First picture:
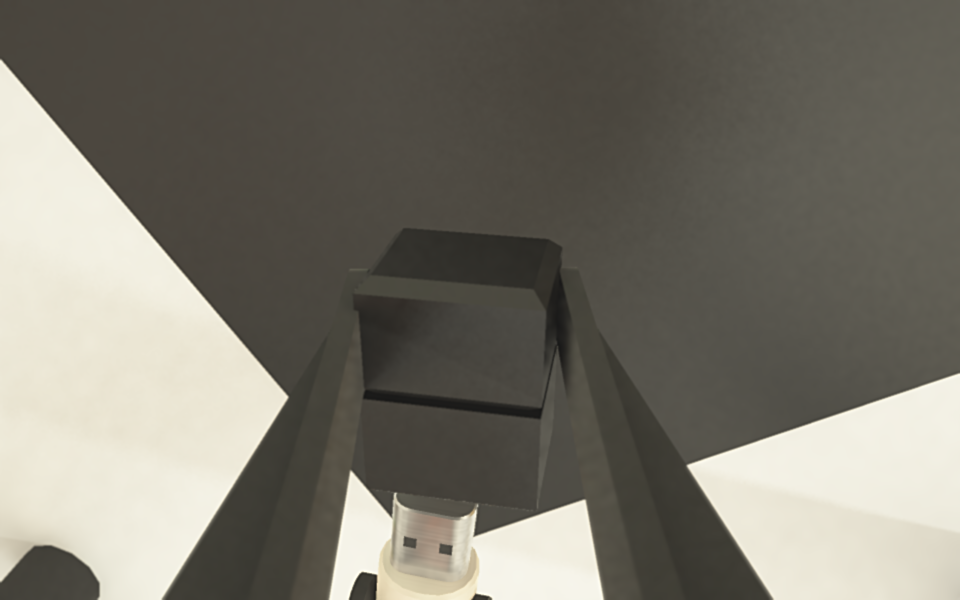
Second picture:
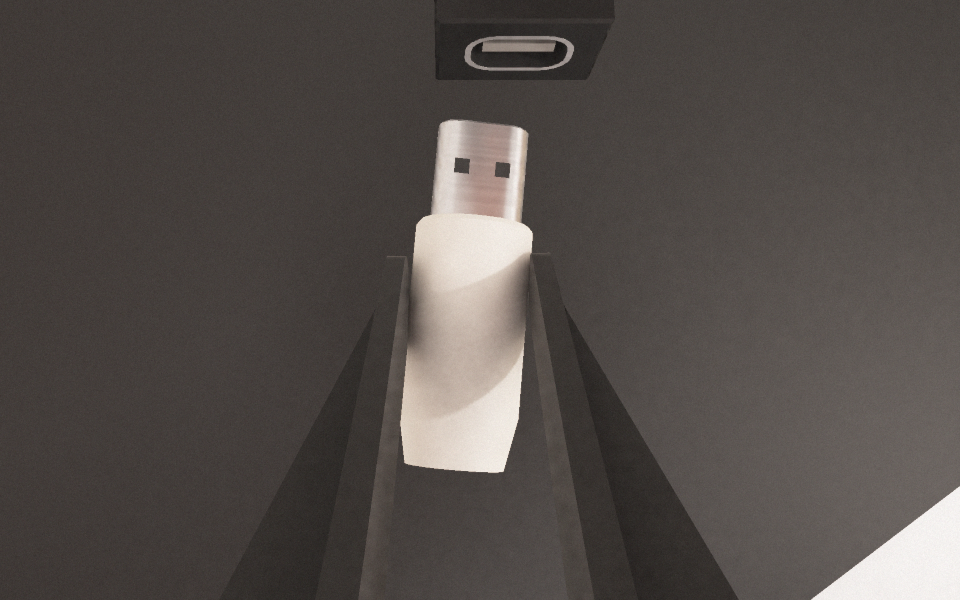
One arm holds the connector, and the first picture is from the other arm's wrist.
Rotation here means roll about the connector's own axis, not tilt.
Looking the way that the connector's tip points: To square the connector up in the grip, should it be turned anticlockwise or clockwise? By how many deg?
anticlockwise, 5 degrees
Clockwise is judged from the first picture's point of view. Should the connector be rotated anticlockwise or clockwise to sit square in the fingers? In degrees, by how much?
clockwise, 5 degrees
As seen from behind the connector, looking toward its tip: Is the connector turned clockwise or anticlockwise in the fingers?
clockwise
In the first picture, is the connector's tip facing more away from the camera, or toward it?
toward
